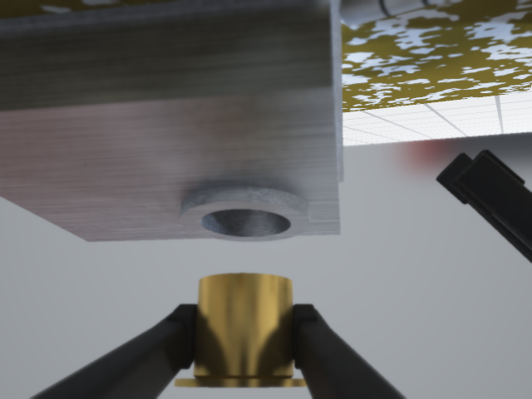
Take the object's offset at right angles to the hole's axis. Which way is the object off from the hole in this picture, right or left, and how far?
Right, 1 mm
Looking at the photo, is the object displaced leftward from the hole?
No
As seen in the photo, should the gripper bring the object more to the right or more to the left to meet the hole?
It should bring it more to the left.
